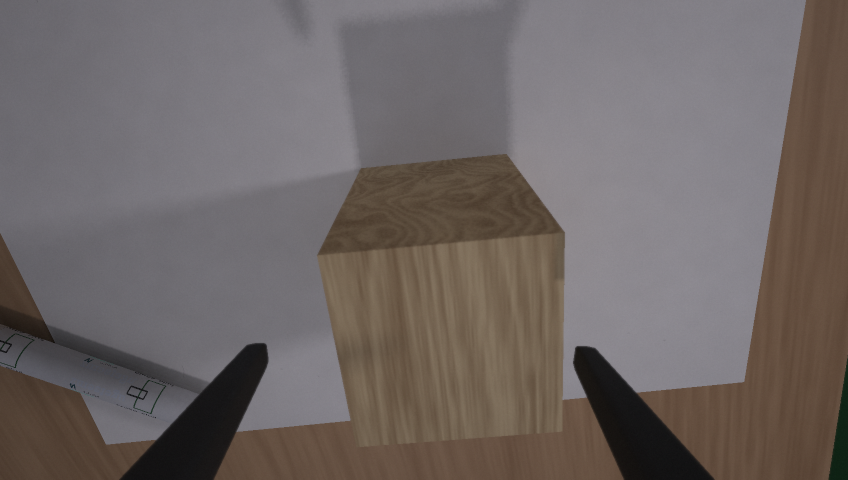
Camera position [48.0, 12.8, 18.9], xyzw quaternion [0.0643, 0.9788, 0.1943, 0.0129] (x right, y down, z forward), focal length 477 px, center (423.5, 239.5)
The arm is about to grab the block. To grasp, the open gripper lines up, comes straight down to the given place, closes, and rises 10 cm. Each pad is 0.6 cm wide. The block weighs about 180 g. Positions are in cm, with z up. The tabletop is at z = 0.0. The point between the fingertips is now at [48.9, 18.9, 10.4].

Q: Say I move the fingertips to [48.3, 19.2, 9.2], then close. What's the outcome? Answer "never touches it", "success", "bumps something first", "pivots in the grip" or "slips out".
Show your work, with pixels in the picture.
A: Open fingertips: [310, 327] and [585, 330]
Their height above the table: 9.2 cm
Way in: clear.
Between the pads: nothing. They close 0.6 cm short of it.
Answer: never touches it

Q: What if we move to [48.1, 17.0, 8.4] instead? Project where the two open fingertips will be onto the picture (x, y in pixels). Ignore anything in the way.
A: [304, 229] and [580, 232]

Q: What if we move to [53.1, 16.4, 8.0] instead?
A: [103, 228] and [373, 230]
